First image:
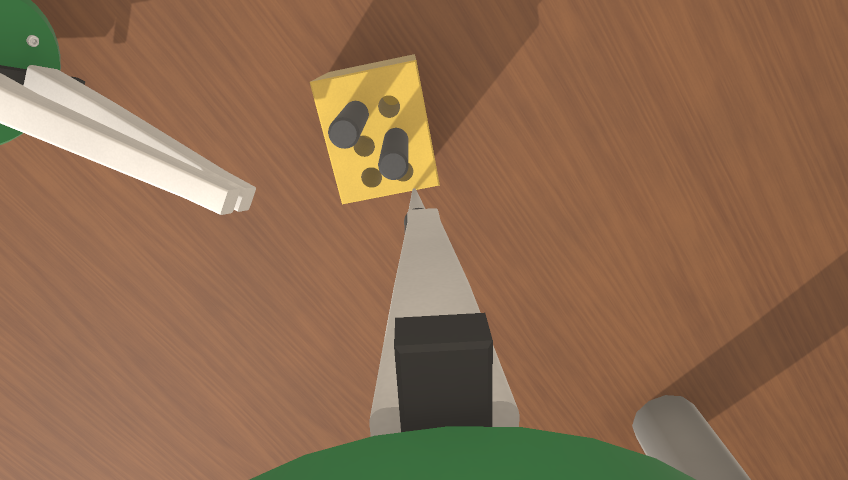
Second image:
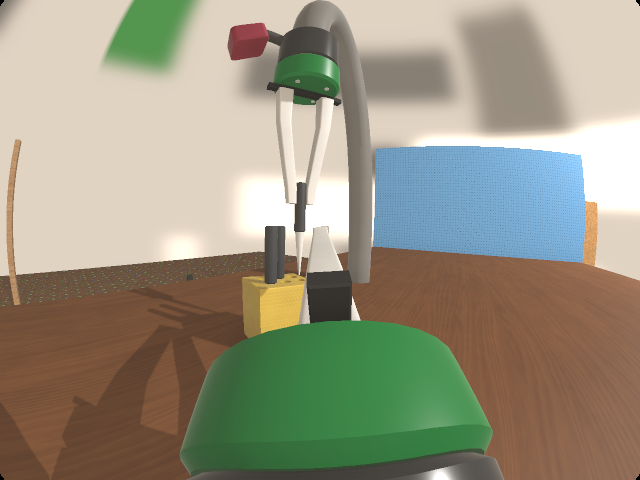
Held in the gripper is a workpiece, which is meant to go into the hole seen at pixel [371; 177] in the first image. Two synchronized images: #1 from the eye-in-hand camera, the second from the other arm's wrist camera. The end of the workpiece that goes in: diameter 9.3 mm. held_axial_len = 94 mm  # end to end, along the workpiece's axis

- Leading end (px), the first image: [414, 190]
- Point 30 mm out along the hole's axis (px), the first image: [367, 196]
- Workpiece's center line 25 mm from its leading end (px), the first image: [416, 206]
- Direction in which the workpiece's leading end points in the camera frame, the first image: [-0.05, -0.38, 0.93]
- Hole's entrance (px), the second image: [299, 280]
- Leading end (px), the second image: [299, 274]
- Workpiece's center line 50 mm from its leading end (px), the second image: [299, 226]
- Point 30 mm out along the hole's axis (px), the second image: [300, 248]
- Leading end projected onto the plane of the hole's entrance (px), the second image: [299, 275]
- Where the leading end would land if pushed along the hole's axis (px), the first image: [414, 189]
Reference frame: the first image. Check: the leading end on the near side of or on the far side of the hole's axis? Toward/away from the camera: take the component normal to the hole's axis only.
Far side
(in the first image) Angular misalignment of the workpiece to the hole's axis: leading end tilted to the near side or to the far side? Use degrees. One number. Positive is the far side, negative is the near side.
0.5
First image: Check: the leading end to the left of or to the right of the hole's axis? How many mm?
Right, 20.6 mm
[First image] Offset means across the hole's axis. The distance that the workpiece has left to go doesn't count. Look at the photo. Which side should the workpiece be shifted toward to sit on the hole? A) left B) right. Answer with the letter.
A
